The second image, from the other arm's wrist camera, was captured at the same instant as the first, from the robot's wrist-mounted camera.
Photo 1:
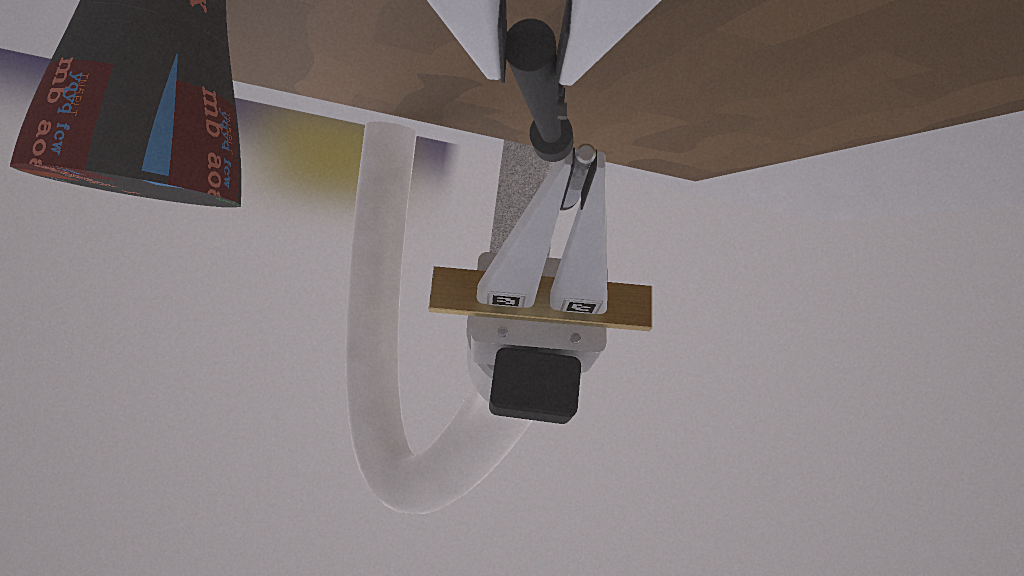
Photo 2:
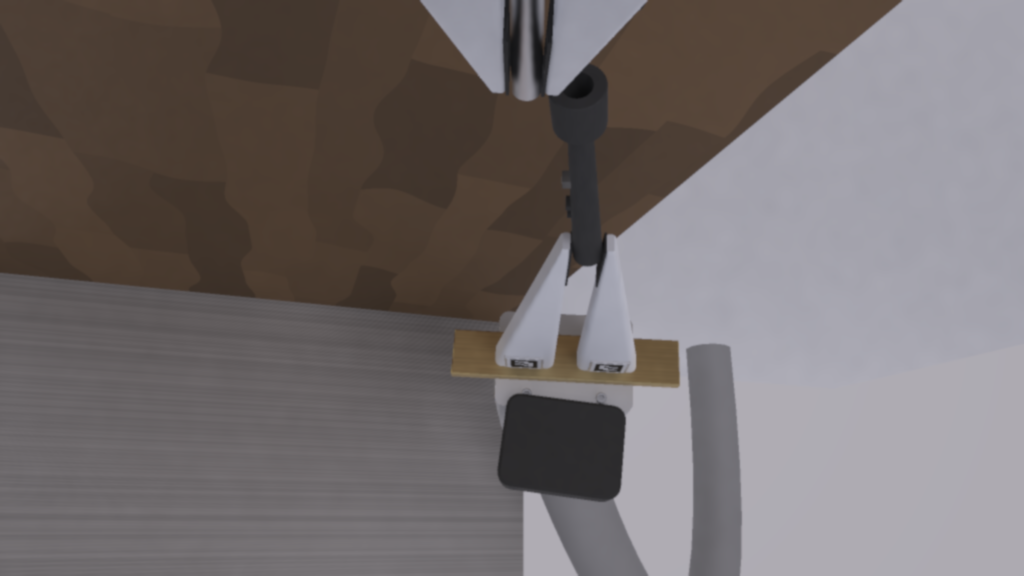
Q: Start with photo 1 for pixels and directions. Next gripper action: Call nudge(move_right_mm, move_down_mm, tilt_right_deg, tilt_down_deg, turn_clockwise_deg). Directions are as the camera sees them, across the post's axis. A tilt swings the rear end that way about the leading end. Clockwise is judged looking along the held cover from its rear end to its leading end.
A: nudge(9.5, 3.0, 6, 0, 0)
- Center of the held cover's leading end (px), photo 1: [553, 141]
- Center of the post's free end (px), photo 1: [586, 152]
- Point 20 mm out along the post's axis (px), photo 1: [594, 137]
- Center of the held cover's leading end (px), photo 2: [577, 85]
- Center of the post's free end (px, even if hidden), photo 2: [526, 90]
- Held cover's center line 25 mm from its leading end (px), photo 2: [581, 157]
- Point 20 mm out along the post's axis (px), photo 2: [526, 149]
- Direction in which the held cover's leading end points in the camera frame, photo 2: [-0.13, -0.37, -0.92]
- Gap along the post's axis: 0.8 mm
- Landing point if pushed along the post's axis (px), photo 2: [577, 82]
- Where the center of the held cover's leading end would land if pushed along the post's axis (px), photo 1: [553, 142]
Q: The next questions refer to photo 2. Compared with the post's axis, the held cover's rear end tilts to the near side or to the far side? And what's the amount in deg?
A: 0 degrees
